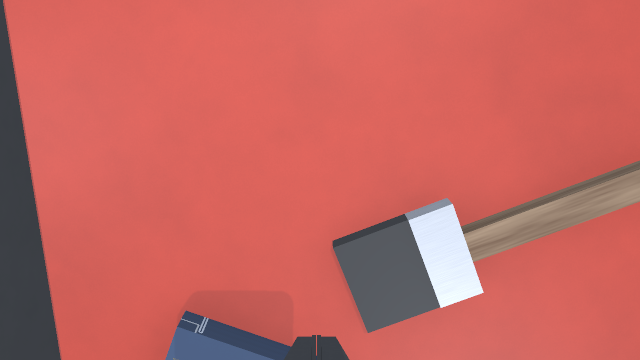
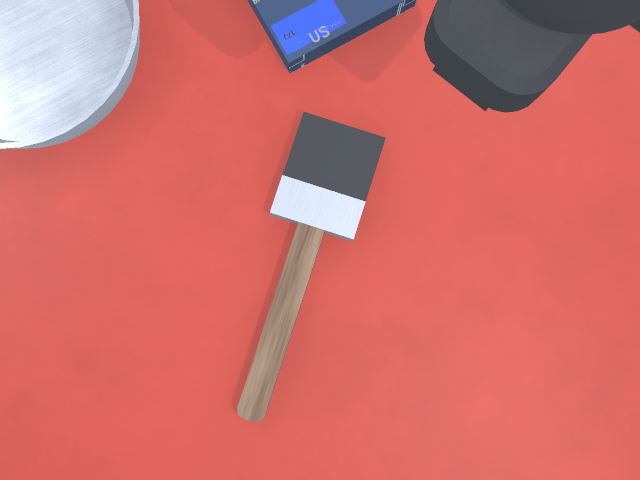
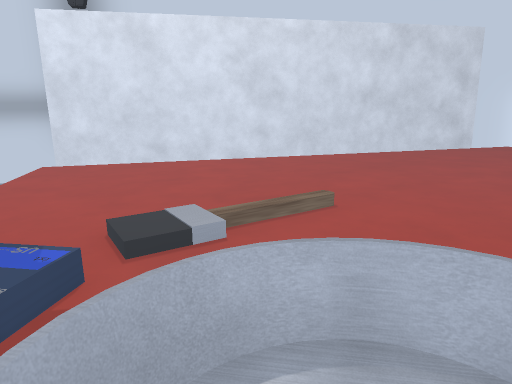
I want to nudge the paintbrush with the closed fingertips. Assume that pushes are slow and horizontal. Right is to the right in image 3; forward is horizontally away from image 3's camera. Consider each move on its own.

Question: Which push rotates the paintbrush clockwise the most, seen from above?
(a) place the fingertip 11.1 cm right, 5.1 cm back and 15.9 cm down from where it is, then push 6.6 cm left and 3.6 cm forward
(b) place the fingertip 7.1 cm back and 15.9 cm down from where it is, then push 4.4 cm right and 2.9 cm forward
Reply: (a)

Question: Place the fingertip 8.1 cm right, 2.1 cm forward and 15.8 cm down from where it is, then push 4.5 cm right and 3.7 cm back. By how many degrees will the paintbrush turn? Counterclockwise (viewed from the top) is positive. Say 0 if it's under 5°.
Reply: -25

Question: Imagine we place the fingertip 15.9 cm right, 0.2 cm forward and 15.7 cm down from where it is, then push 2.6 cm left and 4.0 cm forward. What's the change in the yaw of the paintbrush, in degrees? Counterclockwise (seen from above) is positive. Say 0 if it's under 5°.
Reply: 20

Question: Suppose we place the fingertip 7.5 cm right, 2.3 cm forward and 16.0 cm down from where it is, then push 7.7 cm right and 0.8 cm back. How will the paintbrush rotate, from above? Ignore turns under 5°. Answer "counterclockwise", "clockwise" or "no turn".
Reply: clockwise

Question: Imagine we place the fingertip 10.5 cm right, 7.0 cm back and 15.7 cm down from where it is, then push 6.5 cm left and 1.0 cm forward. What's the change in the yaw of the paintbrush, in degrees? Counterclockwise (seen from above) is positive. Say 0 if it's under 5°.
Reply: -10

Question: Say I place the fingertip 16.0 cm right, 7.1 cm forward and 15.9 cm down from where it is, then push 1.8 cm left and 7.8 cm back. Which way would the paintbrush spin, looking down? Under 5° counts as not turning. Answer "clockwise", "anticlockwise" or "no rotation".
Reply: clockwise

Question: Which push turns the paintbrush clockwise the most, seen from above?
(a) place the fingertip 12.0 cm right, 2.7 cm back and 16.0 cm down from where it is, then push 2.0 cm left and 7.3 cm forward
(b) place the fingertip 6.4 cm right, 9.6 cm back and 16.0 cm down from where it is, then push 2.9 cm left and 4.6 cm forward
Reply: (b)
